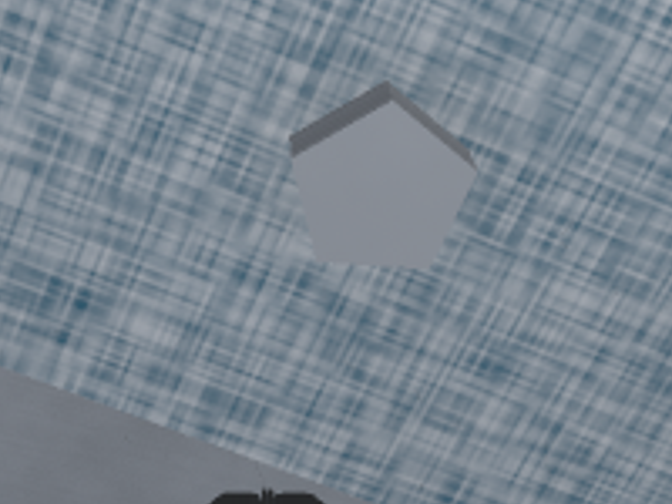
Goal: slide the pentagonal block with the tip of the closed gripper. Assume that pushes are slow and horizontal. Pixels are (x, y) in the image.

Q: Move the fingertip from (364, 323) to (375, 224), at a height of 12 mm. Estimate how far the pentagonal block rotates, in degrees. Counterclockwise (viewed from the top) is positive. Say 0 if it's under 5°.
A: 0
